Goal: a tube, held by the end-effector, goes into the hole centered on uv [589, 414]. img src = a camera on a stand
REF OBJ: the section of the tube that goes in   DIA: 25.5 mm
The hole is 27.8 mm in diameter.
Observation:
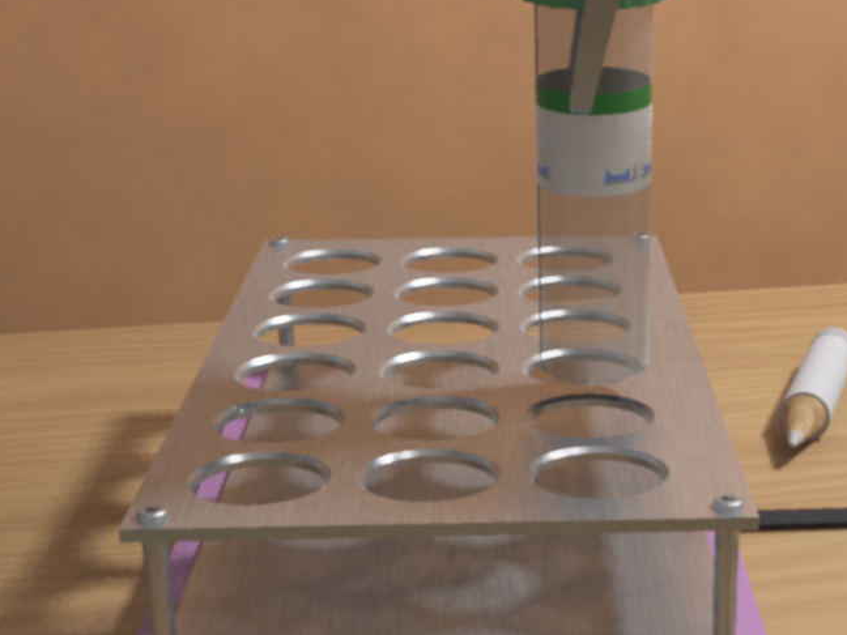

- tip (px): [593, 365]
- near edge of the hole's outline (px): [589, 435]
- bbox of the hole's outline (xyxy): [529, 395, 649, 435]
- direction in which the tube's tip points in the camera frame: [0.00, 0.90, 0.44]
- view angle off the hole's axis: 70°
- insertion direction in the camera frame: [0.00, 0.93, 0.37]
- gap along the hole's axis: 7.8 mm
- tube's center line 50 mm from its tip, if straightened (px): [594, 152]
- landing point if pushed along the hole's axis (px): [593, 396]
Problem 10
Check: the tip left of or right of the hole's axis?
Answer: right
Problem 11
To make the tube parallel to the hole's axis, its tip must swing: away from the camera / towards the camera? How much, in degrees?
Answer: towards, 4°
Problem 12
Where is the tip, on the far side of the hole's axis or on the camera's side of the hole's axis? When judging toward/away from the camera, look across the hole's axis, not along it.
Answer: far side
